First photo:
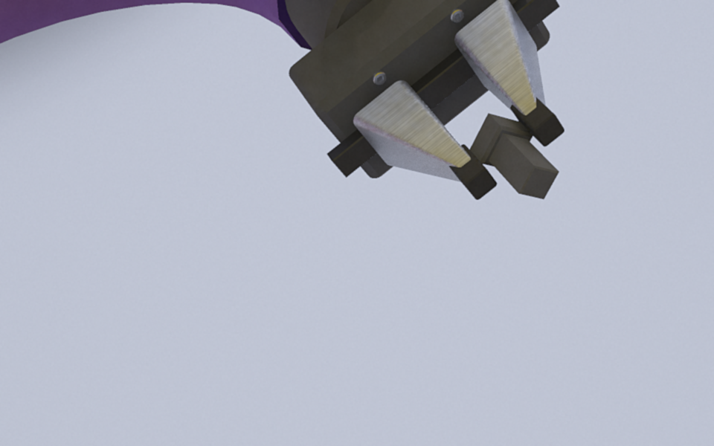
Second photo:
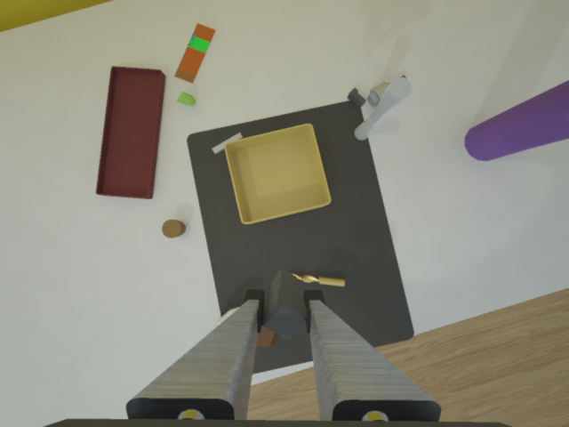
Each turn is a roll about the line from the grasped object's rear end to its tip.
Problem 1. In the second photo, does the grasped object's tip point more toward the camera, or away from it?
Away
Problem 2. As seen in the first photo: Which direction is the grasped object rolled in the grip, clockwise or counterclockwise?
Counterclockwise
